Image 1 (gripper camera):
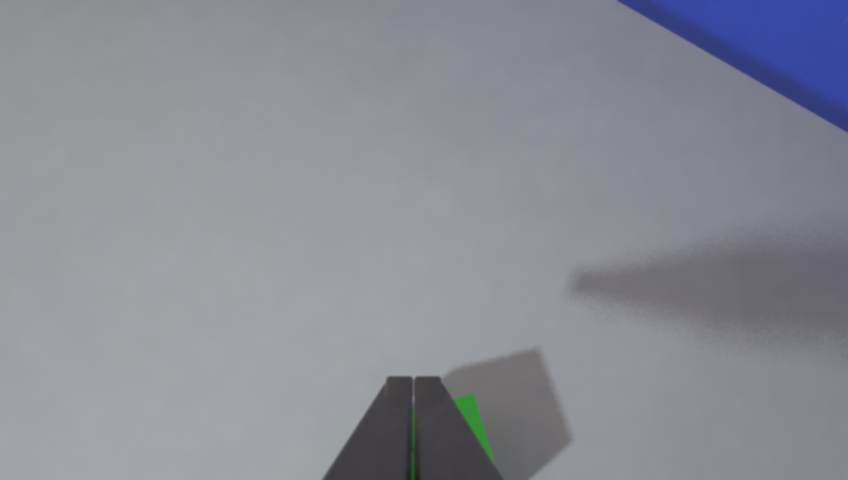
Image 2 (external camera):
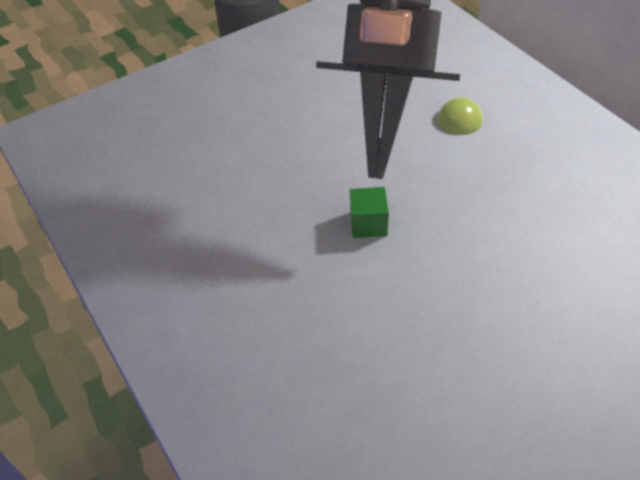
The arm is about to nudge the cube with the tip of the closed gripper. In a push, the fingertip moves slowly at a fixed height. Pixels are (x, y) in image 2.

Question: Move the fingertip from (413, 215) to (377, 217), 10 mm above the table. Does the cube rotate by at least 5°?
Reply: No
